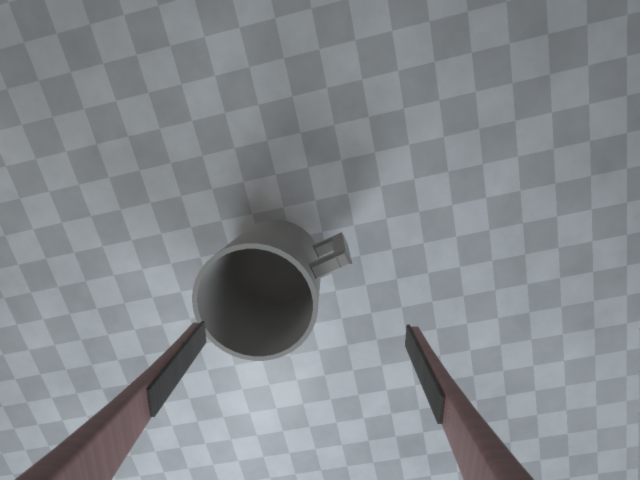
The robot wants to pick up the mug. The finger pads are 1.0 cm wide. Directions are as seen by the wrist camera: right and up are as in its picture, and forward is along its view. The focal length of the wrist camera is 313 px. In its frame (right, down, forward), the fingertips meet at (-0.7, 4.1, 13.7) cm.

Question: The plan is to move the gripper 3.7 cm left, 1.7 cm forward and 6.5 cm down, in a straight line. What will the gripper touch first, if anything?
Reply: Nothing

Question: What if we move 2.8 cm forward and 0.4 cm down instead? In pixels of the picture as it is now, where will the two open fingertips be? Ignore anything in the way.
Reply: (225, 323) and (390, 325)

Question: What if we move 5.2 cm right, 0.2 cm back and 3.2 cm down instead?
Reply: (324, 407) and (528, 412)

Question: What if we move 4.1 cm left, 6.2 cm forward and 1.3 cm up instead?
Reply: (177, 283) and (313, 284)

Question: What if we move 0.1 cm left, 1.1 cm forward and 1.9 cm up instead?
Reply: (211, 284) and (395, 286)

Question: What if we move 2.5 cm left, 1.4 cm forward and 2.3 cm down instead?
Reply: (164, 371) and (344, 375)

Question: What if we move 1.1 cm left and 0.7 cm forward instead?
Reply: (188, 327) and (378, 330)

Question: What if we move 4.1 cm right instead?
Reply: (300, 331) and (501, 335)

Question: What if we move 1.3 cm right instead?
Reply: (234, 331) and (434, 335)
